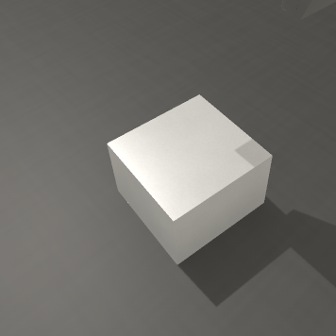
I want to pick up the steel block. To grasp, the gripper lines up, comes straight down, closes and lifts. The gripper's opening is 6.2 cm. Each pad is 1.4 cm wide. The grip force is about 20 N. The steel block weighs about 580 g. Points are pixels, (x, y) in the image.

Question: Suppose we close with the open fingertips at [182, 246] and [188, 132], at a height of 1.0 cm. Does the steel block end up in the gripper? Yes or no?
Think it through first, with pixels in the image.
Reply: Way in: a finger hits the steel block at [194, 97].
Answer: No
